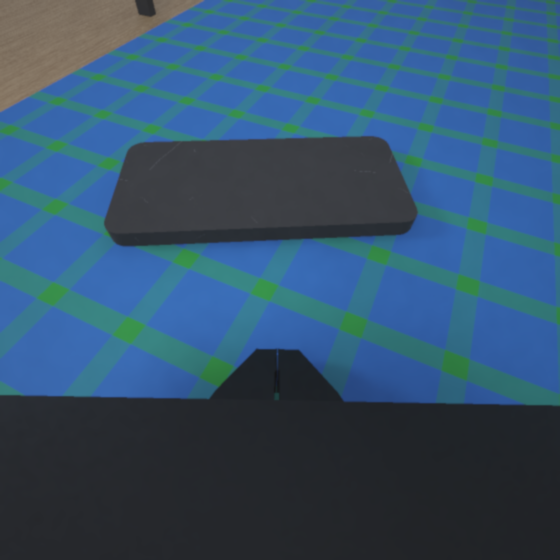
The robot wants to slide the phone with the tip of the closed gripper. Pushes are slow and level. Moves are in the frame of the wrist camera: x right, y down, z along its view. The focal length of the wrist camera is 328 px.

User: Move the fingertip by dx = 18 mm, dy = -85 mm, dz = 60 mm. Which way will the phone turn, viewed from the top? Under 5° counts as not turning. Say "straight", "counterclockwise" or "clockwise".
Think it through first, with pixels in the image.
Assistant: The push goes from (277, 358) to (310, 180).
In the image, it goes mostly up.
The center of mass is at (262, 184).
The push's line passes right of the center of mass.
Pushing up, right of the center of mass, turns it counterclockwise.
Answer: counterclockwise

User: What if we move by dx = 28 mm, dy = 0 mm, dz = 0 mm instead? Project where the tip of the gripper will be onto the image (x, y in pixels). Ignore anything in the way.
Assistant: (352, 358)
